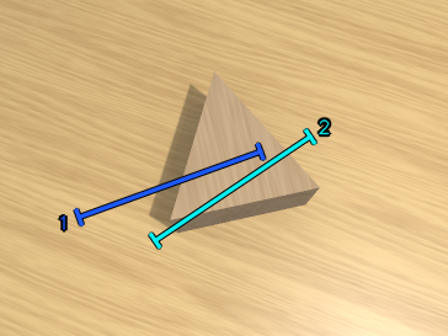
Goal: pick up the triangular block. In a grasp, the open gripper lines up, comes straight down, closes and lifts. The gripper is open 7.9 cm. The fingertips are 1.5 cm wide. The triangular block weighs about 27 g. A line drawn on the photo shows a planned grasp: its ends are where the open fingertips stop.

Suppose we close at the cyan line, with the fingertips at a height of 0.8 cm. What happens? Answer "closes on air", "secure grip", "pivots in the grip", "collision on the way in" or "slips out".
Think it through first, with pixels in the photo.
Open fingertips: (155, 240) and (310, 136)
Way in: clear.
The fingers overlap it by 2.1 cm from their tips.
Width at the pads: 5.0 cm
Once gripped, the pads press on it head-on.
Weight: about 27 g
Center of mass: (233, 167), 1.1 cm horizontally from the middle of where it's gripped
The pads can hold that.
Answer: secure grip
